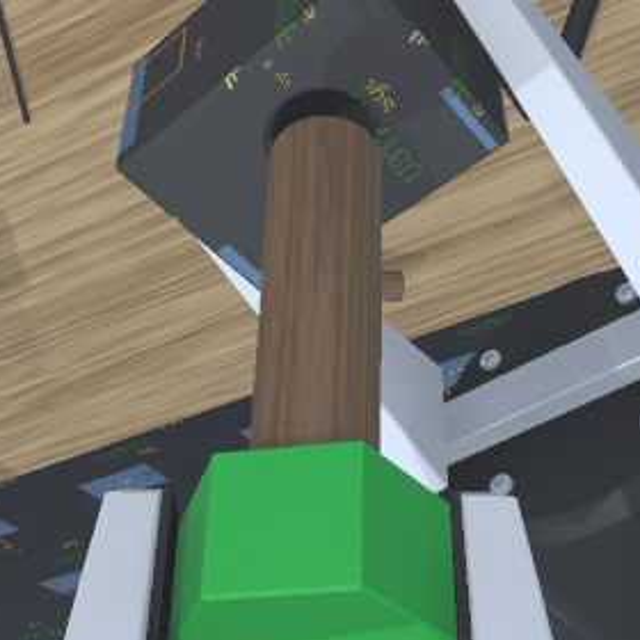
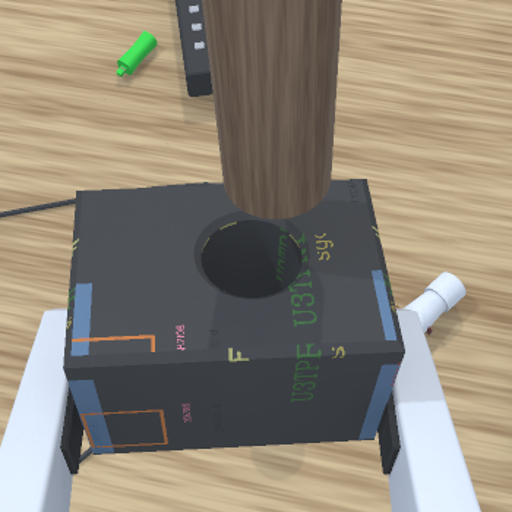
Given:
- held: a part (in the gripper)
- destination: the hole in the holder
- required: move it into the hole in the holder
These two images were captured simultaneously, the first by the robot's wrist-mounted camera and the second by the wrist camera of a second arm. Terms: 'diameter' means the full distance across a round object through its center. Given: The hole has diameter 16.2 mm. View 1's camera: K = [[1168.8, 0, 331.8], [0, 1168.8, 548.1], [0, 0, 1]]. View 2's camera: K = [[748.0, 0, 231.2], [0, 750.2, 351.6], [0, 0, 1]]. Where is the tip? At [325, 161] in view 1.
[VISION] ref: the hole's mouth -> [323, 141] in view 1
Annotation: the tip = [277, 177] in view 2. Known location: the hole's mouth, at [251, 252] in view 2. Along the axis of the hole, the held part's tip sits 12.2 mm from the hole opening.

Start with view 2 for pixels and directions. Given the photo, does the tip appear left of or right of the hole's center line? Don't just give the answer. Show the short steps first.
Tip at [277, 177], hole at [251, 252]
Gap along the axis ≈ 12.2 mm
Pushed straight in, it lands at [273, 233]
Its miss has a component of 20.1 px right
Scale that way ≈ 6.27 px/mm
Offset = 20.1 / 6.27 = 3.2 mm
So: Right

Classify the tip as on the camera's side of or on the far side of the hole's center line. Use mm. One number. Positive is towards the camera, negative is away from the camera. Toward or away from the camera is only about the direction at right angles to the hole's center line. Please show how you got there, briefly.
View 2: tip at [277, 177], hole at [251, 252]
View 1: tip at [325, 161], hole at [323, 141]
Let g be the gap along the axis, d the offset away from view 2's camera, and s the offset to the right in view 2
s ≈ 3.2 mm
In view 2 it looks 11.2 mm out along the axis: 0.65 g + 0.76 d - 0.02 s = 11.2
In view 1 it looks 2.7 mm out along the axis: 0.58 g - 0.68 d - 0.45 s = 2.7
Solving: g = 12.2 mm, d = 4.4 mm
So: -4.4

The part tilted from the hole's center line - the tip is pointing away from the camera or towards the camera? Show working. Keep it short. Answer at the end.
If it were straight, the part would be seen about 47° from end-on
It's seen about 43° from end-on
Its tail end leans 47 - 43 = 4° towards the camera, so its tip points away from the camera
So: Away
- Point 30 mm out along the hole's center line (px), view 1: [322, 275]
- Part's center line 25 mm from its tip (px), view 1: [320, 294]
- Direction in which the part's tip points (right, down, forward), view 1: [0.02, -0.86, 0.50]
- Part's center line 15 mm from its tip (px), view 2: [274, 96]
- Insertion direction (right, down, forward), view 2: [0.00, 0.55, 0.84]
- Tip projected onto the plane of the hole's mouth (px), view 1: [325, 110]
